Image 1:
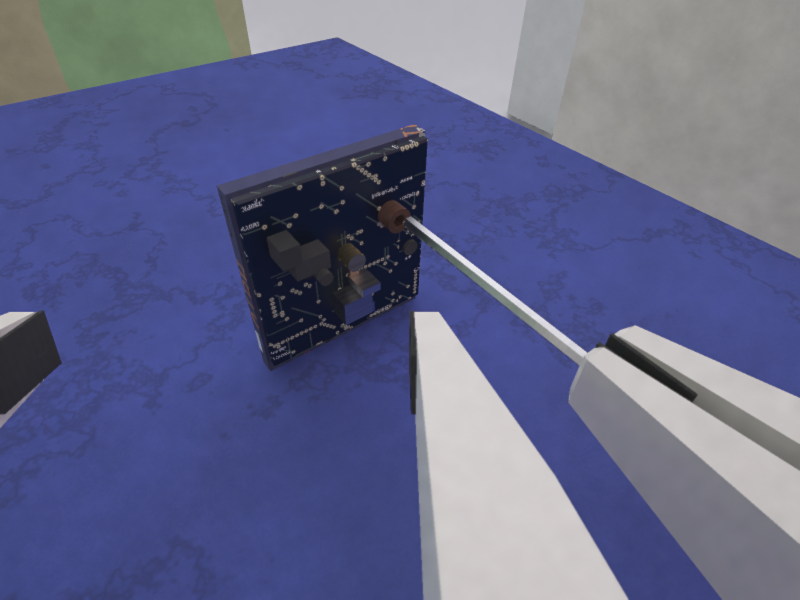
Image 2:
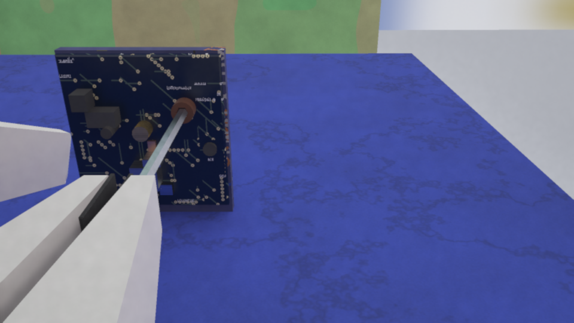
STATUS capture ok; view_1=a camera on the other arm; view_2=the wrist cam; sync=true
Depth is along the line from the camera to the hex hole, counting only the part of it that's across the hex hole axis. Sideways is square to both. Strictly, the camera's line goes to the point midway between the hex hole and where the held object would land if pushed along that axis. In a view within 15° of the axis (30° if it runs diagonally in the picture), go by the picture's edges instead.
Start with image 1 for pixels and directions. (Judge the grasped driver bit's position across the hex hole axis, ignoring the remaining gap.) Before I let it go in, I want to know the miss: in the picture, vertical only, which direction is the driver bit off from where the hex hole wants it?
Up
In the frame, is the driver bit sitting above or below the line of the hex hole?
Above
